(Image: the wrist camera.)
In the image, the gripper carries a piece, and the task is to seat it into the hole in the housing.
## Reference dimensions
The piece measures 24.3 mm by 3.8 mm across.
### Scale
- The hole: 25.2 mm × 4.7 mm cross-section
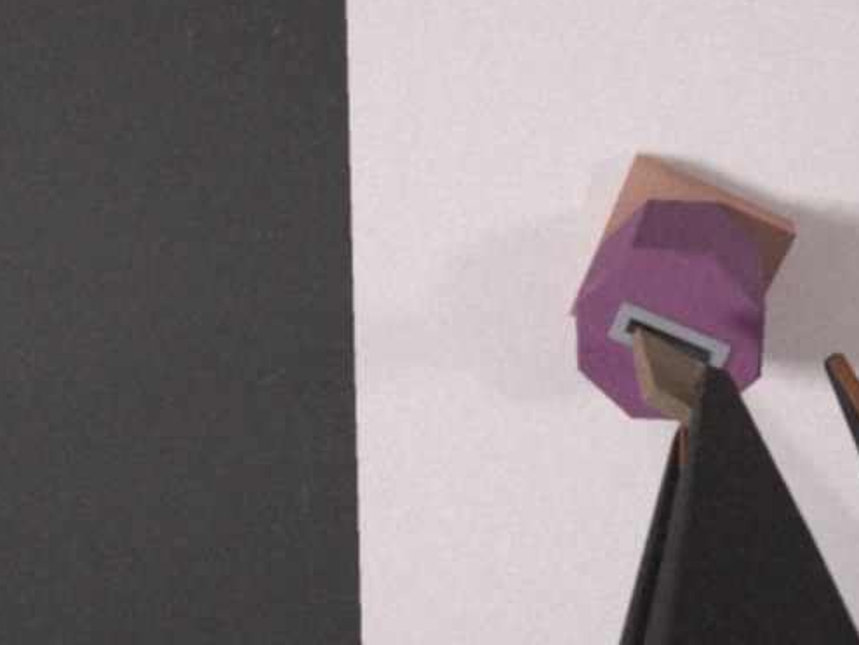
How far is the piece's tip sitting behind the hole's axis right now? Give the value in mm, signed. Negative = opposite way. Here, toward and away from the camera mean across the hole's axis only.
-4.8
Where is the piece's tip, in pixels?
(675, 358)
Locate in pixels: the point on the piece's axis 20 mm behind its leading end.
(684, 380)
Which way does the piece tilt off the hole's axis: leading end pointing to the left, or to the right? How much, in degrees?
left, 8 degrees
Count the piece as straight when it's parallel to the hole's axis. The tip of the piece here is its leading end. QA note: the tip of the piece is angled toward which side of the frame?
Left
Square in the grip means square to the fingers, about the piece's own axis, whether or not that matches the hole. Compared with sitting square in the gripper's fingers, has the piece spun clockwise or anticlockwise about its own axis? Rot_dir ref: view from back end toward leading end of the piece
clockwise
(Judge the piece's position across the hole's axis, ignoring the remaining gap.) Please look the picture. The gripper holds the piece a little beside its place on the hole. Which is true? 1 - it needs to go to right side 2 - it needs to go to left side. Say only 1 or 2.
2
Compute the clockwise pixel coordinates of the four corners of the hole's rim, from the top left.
(630, 317), (715, 352), (708, 366), (624, 331)
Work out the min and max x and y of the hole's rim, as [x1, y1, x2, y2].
[624, 317, 715, 366]
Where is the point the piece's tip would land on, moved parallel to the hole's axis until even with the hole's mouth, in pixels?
(679, 327)
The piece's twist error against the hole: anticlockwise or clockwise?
The twist error is clockwise.
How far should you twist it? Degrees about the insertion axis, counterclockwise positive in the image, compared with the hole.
+10
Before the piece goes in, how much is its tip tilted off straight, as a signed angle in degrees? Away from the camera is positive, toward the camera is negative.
+13°
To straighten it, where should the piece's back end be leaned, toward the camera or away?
It should be leaned away from the camera.
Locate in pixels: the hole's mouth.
(670, 342)
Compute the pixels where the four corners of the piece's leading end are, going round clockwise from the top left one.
(638, 326), (719, 376), (711, 388), (630, 339)
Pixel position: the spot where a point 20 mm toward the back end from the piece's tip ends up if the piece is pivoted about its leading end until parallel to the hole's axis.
(669, 397)
